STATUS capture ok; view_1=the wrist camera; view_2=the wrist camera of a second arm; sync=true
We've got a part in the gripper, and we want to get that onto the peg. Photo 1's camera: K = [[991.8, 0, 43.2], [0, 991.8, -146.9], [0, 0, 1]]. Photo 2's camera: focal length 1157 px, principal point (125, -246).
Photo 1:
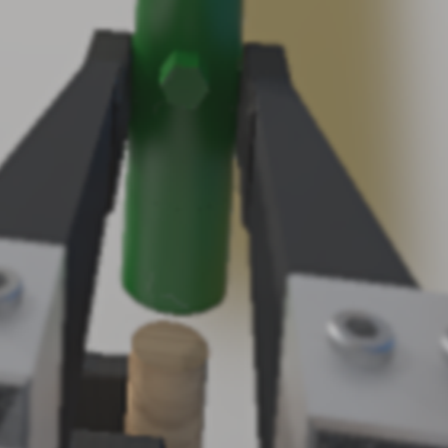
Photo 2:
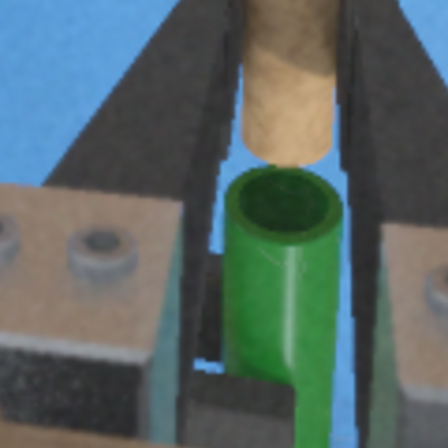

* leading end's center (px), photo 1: (173, 284)
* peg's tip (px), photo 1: (169, 345)
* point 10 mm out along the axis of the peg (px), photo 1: (173, 292)
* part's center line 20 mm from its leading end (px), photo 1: (179, 174)
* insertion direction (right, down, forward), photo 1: [-0.03, 0.98, 0.17]
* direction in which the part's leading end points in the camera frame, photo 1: [-0.03, 0.99, 0.17]
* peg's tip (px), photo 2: (286, 137)
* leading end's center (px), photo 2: (283, 201)
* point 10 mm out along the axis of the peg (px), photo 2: (284, 193)
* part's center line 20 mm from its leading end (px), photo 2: (280, 308)
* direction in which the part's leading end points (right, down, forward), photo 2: [-0.02, -0.95, -0.31]
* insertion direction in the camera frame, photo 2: [-0.01, -0.95, -0.31]
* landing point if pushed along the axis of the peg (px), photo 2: (285, 137)
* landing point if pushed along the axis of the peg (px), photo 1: (169, 345)

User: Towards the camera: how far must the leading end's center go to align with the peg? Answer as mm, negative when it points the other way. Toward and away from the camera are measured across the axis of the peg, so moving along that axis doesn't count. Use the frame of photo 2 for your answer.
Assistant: 0.0

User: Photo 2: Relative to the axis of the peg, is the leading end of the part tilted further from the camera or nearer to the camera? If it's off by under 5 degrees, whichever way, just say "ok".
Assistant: ok

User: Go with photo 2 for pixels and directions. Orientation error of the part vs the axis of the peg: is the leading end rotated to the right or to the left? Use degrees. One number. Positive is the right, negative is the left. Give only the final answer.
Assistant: -0.4
